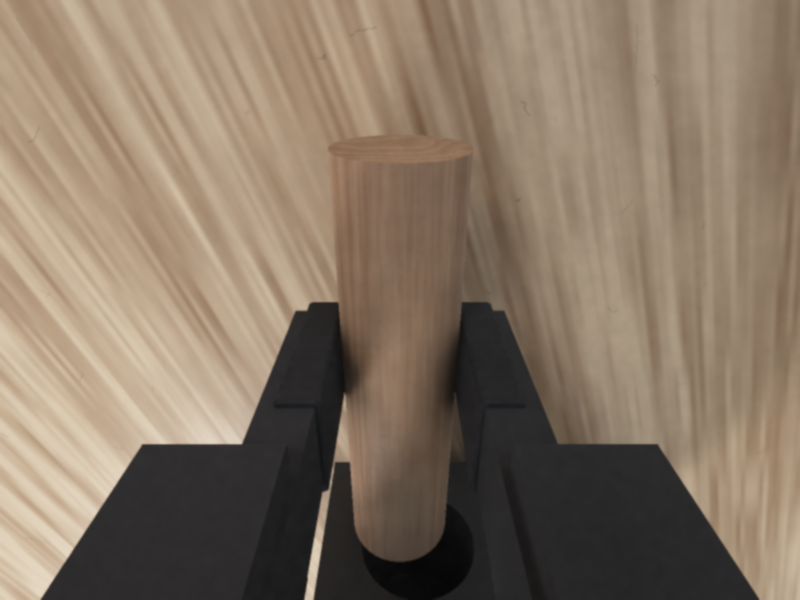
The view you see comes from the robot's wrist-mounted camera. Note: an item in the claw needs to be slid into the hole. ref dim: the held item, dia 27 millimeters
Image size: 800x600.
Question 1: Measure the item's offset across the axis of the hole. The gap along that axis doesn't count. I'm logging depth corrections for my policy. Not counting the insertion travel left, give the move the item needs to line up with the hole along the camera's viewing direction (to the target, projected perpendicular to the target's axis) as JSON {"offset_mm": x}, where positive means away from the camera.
{"offset_mm": -6.8}
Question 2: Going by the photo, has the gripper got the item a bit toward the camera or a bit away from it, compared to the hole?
A bit away from the camera, 6.8 mm.
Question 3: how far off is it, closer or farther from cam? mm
farther, 6.8 mm
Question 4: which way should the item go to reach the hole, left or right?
right
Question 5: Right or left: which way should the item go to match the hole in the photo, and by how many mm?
Right, 5.4 mm
